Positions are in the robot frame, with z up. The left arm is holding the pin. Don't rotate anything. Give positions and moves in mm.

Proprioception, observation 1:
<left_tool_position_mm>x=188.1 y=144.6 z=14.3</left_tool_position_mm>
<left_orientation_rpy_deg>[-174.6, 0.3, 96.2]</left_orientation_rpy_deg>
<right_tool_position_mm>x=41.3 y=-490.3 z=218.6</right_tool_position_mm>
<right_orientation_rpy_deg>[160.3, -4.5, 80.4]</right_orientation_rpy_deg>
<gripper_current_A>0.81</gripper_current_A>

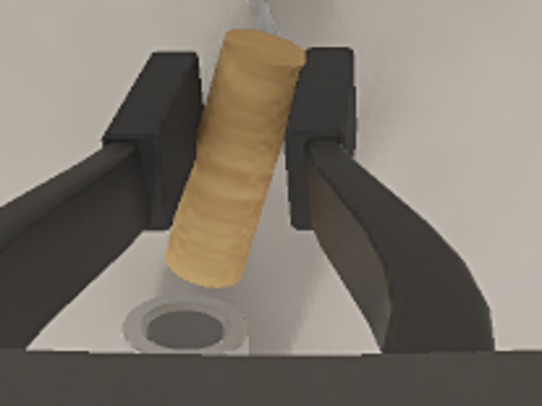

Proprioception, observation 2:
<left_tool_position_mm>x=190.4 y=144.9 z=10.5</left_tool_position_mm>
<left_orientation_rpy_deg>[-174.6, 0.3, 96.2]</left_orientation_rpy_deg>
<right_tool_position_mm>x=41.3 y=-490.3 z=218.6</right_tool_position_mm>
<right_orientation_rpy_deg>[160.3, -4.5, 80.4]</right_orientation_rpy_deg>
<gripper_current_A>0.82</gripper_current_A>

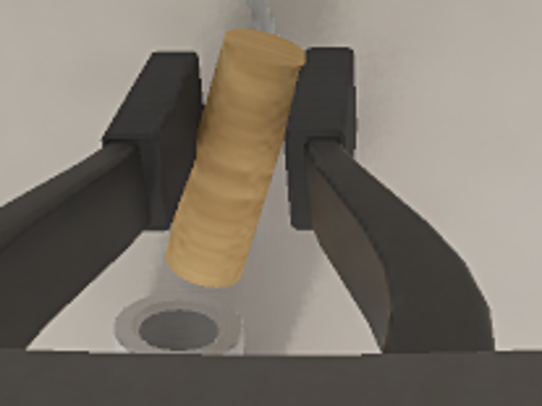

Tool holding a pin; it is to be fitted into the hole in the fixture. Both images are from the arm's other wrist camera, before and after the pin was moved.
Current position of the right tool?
x=41.3 y=-490.3 z=218.6
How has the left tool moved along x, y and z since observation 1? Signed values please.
x=2.3 y=0.3 z=-3.8
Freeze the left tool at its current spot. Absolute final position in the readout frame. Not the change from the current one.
x=190.4 y=144.9 z=10.5
